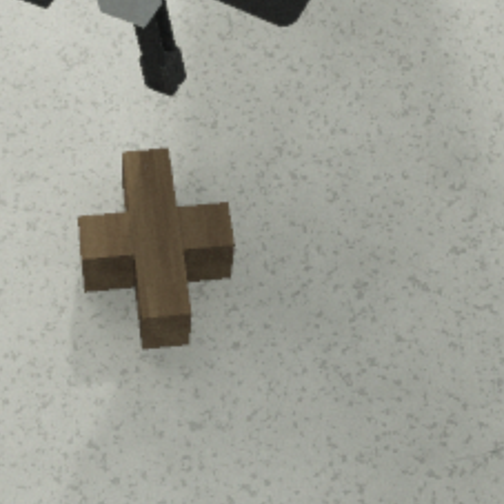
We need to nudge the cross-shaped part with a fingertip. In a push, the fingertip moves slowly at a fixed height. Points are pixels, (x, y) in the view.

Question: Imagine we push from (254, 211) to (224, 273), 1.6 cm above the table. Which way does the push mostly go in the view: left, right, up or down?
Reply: down

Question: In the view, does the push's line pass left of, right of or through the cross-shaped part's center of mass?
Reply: Right of it

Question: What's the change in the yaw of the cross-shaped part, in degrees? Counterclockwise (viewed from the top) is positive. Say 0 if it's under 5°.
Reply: -31
